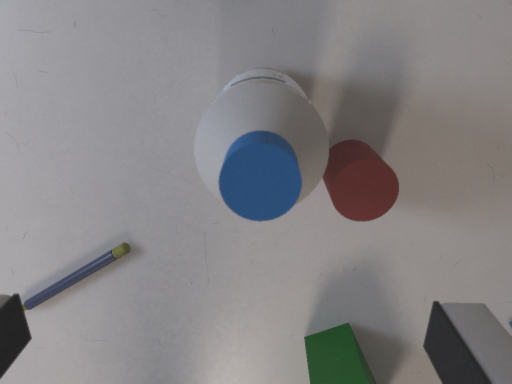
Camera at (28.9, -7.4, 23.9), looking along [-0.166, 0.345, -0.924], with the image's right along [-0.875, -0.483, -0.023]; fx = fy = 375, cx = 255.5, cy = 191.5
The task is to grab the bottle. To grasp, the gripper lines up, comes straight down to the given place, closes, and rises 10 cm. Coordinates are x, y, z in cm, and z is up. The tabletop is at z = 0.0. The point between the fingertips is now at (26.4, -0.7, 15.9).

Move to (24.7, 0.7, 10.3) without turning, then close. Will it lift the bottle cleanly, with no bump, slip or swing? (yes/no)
no
